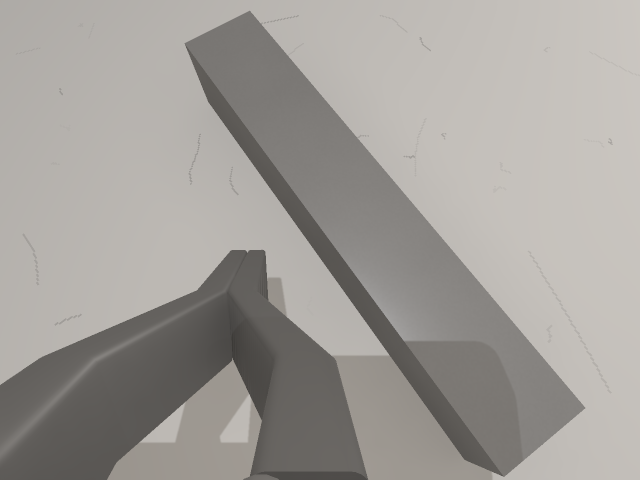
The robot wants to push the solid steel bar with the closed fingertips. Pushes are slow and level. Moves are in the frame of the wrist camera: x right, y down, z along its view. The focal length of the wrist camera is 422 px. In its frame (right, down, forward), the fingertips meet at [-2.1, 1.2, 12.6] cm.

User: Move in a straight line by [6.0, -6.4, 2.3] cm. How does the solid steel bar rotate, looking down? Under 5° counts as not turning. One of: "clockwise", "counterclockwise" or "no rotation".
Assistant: clockwise

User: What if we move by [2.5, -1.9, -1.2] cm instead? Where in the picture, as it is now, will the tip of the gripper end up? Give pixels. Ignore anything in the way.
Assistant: [333, 215]

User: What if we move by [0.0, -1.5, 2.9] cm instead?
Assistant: [262, 233]

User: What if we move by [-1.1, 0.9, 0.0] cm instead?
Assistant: [212, 309]

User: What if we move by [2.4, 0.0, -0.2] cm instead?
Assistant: [328, 281]

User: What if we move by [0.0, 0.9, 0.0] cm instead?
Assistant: [249, 309]
